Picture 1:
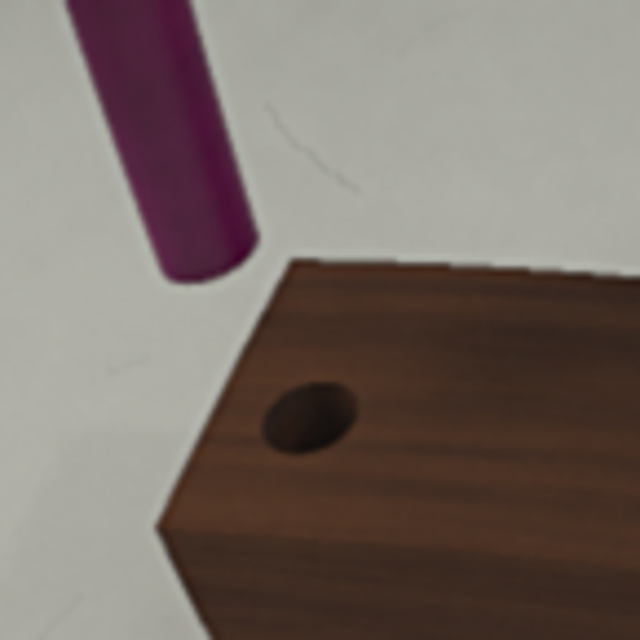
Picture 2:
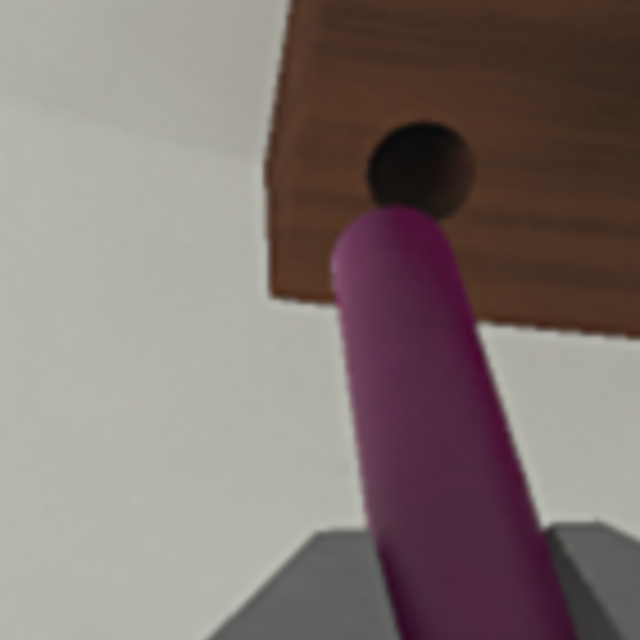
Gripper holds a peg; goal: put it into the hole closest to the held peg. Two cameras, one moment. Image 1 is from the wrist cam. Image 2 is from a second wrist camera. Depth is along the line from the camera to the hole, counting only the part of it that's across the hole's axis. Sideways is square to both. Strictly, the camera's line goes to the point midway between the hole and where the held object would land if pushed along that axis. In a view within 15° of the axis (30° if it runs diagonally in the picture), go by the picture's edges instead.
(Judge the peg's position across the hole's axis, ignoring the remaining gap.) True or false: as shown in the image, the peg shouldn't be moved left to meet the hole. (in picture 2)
True

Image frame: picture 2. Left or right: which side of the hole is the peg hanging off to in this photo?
left

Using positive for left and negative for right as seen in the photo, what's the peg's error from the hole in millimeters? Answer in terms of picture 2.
+3.3 mm

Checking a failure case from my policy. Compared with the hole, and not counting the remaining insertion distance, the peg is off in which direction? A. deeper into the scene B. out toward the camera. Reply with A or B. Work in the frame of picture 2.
B

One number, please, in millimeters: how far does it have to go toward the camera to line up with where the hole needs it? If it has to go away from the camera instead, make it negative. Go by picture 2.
-1.3 mm
